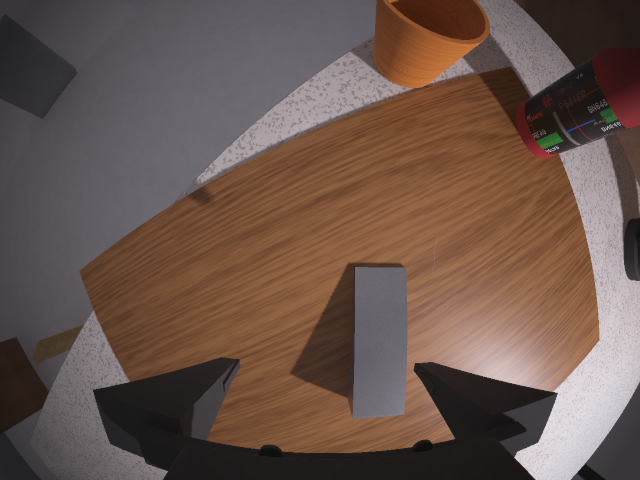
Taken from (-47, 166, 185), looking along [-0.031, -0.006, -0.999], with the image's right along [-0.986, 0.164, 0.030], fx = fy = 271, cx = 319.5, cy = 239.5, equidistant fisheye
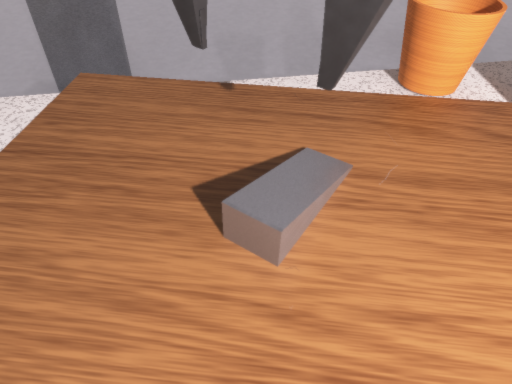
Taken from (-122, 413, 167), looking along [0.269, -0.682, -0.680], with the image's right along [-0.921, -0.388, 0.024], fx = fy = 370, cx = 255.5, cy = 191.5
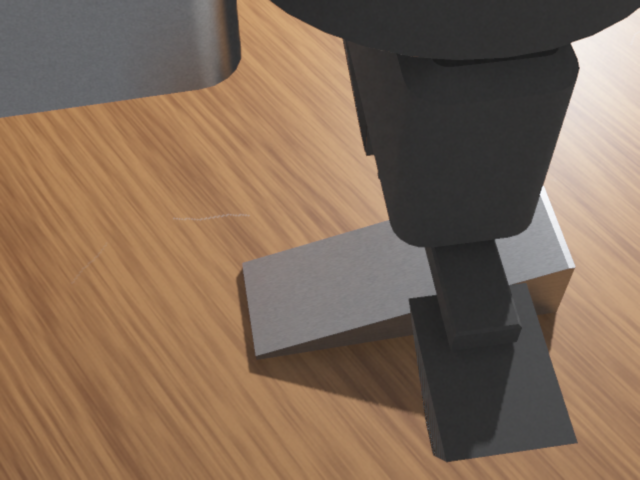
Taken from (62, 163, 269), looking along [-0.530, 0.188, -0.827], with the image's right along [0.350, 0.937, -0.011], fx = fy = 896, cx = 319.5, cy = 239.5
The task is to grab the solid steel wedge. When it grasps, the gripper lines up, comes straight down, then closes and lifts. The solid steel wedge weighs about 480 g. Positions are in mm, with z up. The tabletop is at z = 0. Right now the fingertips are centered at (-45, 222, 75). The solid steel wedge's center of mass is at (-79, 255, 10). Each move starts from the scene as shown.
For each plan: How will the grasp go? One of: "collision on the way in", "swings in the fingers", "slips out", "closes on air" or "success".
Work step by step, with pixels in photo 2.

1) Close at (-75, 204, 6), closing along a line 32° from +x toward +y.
Open fingertips: (249, 161) and (357, 152)
Their height above the table: 6 mm
Way in: clear.
The fingers overlap it by 2 mm from their tips.
They meet a corner or a slope.
That's too steep for friction to hold.
Answer: slips out

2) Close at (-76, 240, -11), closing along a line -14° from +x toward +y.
Open fingertips: (240, 182) and (337, 234)
Their height above the table: -11 mm
Way in: a finger hits the table at (342, 221).
Answer: collision on the way in
